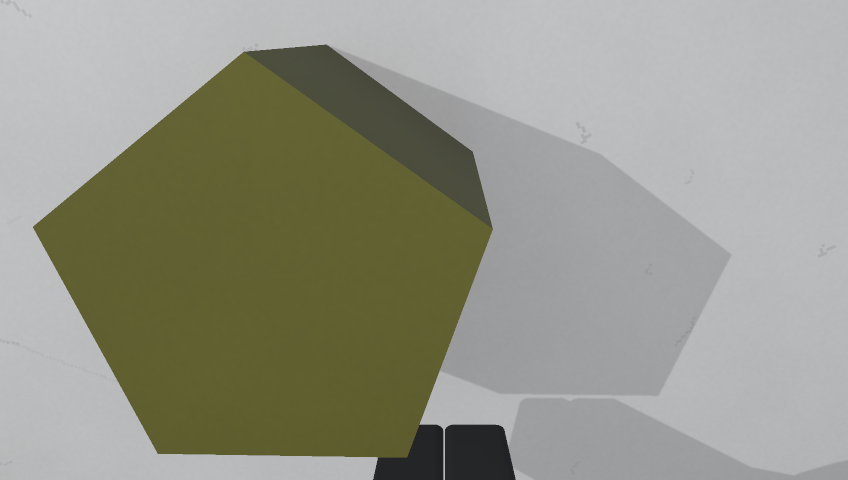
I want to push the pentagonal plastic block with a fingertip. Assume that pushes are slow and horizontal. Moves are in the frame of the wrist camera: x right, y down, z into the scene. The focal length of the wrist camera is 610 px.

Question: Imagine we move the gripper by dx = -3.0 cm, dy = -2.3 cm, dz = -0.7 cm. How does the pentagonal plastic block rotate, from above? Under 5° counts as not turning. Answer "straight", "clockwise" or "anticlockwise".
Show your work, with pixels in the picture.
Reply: The push goes from (444, 463) to (239, 323).
In the picture, it goes mostly left.
The center of mass is at (308, 234).
The push's line passes below the center of mass.
Pushing left, below the center of mass, turns it clockwise.
Answer: clockwise
